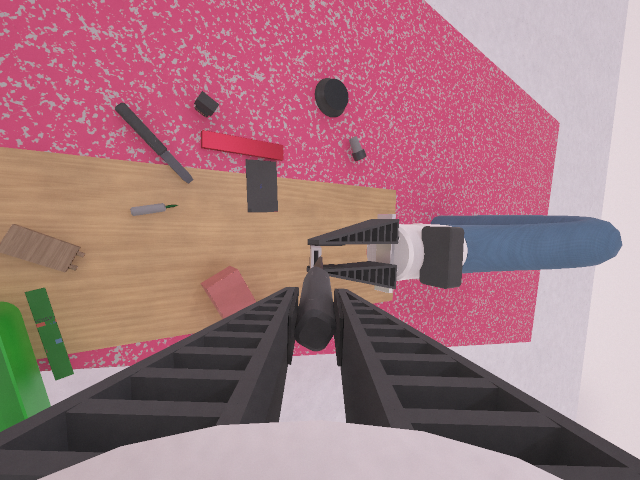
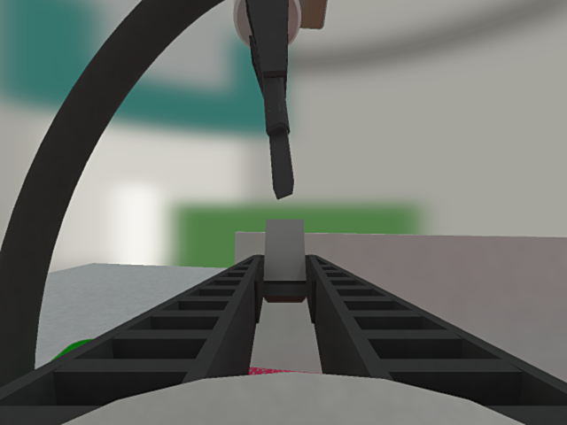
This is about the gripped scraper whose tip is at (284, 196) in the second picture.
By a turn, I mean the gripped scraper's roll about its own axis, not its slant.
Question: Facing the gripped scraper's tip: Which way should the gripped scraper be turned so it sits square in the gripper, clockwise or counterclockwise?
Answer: Clockwise
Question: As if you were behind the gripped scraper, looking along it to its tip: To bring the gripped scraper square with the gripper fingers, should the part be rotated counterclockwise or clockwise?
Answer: Counterclockwise
